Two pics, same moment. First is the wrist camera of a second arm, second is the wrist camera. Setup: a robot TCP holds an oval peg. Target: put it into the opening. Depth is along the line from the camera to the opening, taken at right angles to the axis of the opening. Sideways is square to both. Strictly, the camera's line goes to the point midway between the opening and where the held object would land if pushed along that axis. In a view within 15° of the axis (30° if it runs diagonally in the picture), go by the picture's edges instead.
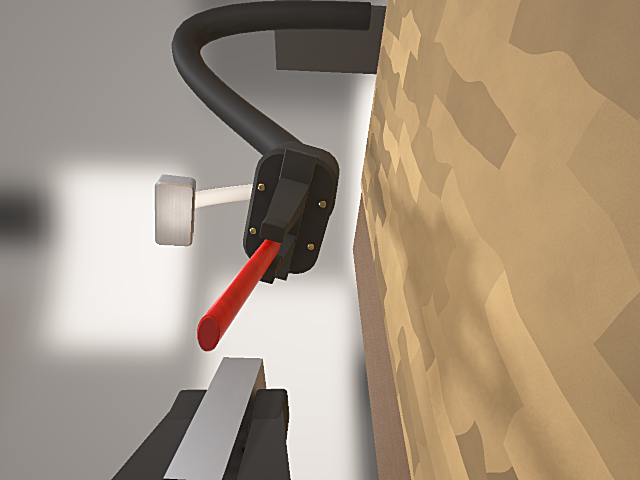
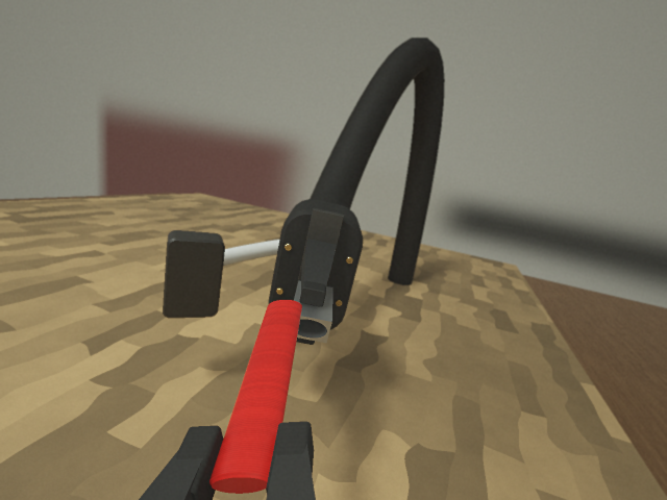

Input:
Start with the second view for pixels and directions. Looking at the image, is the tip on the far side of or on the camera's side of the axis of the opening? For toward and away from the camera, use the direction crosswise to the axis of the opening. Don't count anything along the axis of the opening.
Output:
camera's side
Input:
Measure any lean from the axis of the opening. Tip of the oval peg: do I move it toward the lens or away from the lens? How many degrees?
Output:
Away from the lens, 4°
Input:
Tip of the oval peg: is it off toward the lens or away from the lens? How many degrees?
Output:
Toward the lens, 4°
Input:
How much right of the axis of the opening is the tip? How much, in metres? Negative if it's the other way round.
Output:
-0.014
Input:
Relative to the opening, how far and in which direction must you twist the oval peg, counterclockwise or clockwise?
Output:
Twist it 16° clockwise.
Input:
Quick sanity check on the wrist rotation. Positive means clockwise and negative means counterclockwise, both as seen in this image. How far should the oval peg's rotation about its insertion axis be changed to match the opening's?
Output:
16°
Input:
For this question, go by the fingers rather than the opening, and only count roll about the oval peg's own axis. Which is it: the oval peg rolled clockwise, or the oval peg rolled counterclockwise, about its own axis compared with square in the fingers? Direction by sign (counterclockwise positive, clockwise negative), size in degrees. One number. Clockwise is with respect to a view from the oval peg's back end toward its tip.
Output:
0
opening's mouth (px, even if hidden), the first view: (246, 382)
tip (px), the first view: (207, 335)
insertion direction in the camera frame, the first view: [-0.07, 0.39, -0.92]
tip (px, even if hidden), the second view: (284, 306)
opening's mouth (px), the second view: (308, 328)
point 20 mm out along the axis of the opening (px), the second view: (305, 353)
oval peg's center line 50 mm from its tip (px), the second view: (264, 387)
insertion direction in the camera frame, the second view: [0.00, -0.35, 0.93]
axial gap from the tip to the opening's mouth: 0.007 m
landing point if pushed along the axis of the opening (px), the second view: (287, 299)
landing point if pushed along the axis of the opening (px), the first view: (198, 349)
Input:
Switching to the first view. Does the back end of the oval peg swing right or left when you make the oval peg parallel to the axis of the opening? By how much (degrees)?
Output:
left, 4°
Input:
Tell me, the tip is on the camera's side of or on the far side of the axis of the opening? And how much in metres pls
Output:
camera's side, 0.006 m
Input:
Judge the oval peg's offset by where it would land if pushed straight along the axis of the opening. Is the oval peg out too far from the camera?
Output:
No
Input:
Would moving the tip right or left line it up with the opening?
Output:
right
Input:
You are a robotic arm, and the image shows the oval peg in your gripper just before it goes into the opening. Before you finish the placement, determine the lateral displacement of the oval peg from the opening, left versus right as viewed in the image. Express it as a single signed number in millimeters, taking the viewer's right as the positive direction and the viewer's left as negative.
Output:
-19 mm
